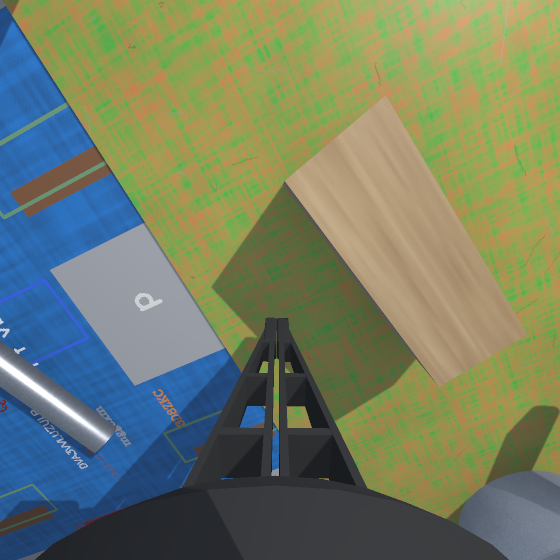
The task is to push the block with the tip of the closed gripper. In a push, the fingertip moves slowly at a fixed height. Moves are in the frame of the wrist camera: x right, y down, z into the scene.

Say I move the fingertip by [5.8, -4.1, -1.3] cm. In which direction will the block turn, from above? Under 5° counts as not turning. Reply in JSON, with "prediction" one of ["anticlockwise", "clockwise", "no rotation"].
{"prediction": "no rotation"}

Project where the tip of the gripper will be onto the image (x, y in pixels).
[385, 252]

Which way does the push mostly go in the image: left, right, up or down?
right

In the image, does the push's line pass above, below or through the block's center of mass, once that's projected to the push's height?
Through it
